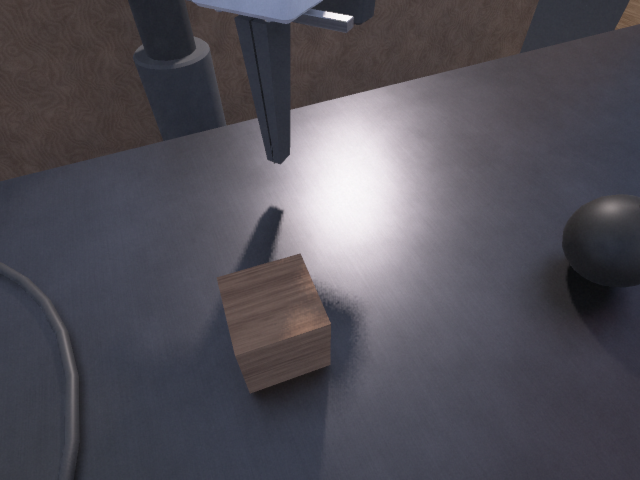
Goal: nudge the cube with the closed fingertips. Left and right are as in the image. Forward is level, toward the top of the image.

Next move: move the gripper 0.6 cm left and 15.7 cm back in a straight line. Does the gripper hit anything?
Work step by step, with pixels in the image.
Path of the gripper's tip: (279, 158) to (248, 337)
Height above the table: 2.9 cm to 2.9 cm
After 11.2 cm, a finger hits the cube at (257, 265).
Answer: Yes
